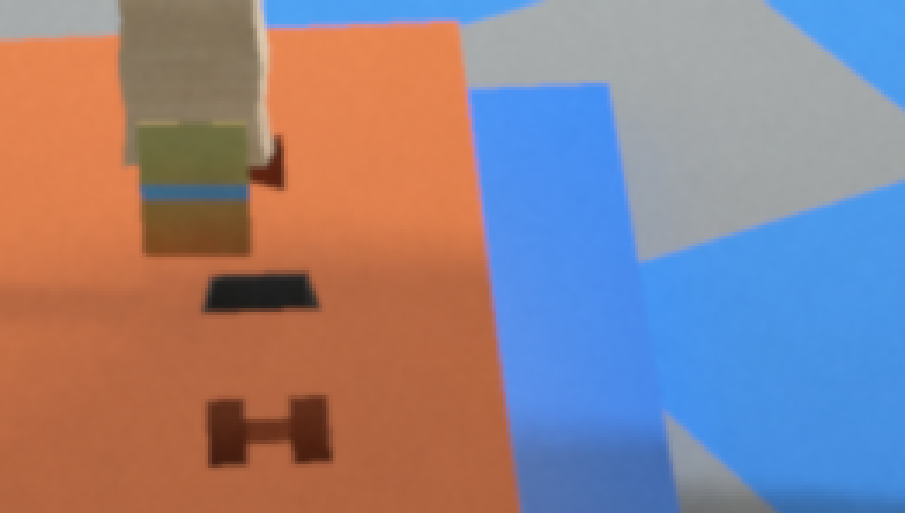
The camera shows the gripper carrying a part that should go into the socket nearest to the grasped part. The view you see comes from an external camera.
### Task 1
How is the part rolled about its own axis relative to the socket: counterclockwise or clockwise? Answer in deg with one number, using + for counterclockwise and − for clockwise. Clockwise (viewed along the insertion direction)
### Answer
-9
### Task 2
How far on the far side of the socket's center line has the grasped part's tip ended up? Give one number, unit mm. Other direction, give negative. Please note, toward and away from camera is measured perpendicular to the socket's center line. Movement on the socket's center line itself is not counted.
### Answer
-0.8
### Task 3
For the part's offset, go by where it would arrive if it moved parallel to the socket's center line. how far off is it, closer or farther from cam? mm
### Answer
closer, 0.8 mm
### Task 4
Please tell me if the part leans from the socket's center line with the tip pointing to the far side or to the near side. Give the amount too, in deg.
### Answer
Near side, 15°
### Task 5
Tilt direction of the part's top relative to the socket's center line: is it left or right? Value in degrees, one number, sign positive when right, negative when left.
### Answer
-1
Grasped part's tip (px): [202, 248]
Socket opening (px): [259, 292]
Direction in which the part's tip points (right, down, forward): [0.06, 0.93, 0.37]
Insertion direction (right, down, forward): [0.06, 0.80, 0.60]
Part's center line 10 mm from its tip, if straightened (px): [198, 119]
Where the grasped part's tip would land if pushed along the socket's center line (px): [203, 300]
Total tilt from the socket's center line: 15°
